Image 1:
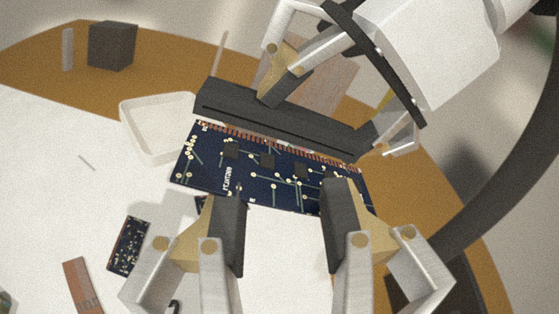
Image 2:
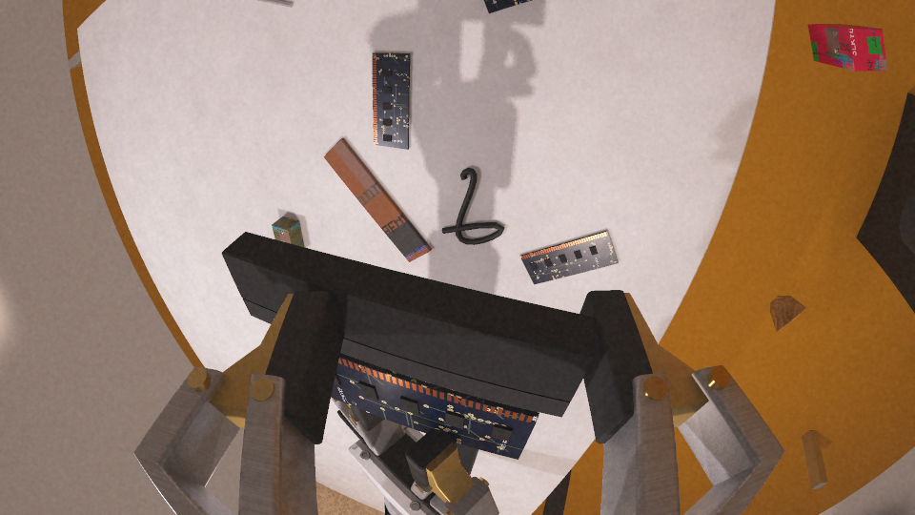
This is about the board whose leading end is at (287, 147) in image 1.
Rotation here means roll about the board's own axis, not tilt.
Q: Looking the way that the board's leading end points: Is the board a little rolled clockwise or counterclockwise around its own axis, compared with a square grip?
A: clockwise
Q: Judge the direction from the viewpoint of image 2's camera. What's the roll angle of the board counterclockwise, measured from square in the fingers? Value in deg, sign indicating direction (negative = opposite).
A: 25
